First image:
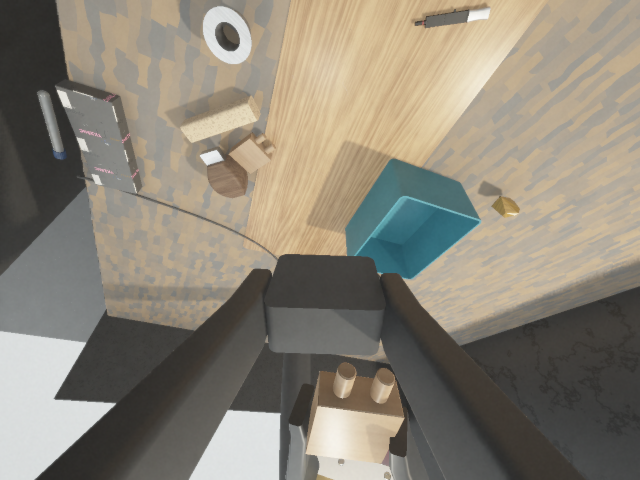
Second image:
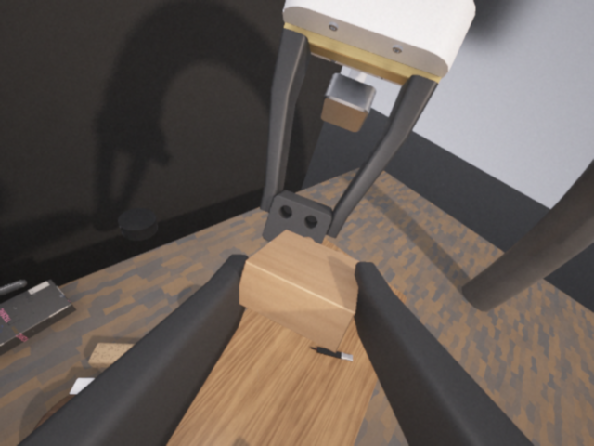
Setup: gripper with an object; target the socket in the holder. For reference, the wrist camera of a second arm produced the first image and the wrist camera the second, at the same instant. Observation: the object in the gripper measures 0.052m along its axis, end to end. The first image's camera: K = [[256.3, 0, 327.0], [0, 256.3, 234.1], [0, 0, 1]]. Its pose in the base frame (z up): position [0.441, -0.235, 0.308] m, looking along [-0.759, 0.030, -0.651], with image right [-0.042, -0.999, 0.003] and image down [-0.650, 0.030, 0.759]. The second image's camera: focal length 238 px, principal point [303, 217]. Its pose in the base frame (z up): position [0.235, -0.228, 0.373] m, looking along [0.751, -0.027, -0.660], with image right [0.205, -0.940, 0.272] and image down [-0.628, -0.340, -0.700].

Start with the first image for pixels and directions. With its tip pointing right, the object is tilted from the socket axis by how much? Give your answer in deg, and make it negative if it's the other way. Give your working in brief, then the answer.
Tip at [366, 372]
50 mm back along its center line: [343, 437]
If it were straight, that would be at [357, 436]
The difference has a component of 13.4 px left
At about 2.0 px/mm, that's 13.4 / 2.0 = 6.7 mm
Its back end leans asin(6.7 / 50) = 8° that way, so its tip points right
Answer: 8
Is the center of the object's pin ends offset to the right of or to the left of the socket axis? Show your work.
Tip at [366, 372], socket at [321, 335]
Gap along the axis ≈ 25.1 mm
Pushed straight in, it lands at [373, 329]
Its miss has a component of 51.1 px right
Scale that way ≈ 2.7 px/mm
Offset = 51.1 / 2.7 = 18.9 mm
Answer: right
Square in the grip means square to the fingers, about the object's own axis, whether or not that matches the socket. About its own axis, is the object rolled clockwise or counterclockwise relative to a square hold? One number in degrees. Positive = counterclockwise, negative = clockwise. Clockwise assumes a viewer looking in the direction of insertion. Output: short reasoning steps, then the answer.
Across its tip, its midline runs from [338, 368] to [395, 377]
Square in the fingers, that would run from [339, 362] to [395, 384]
So it's rolled about 16° clockwise
Answer: -16
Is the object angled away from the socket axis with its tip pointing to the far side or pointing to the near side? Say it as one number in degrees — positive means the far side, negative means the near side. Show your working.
Tip at [366, 372]
50 mm back along its center line: [343, 437]
If it were straight, that would be at [357, 436]
The difference has a component of 3.7 px to the near side
At about 2.25 px/mm, that's 3.7 / 2.25 = 1.6 mm
Its back end leans asin(1.6 / 50) = 2° that way, so its tip points to the far side
Answer: 2
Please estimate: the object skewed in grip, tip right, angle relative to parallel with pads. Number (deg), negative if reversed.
15
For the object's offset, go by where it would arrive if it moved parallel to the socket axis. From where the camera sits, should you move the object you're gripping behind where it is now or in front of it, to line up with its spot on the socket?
In front
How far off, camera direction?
5.8 mm too far from the camera.
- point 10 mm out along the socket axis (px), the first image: [321, 353]
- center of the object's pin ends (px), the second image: [322, 250]
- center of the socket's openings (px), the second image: [297, 217]
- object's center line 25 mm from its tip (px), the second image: [310, 270]
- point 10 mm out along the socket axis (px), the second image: [294, 222]
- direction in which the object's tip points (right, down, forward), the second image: [0.27, -0.22, 0.94]
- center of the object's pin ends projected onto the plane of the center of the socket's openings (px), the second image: [325, 233]
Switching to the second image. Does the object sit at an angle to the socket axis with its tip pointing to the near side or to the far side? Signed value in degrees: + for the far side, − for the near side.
1
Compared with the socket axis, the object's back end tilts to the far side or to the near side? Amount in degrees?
1° to the near side
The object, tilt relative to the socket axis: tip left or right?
right
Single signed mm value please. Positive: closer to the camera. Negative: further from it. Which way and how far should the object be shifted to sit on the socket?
3.5
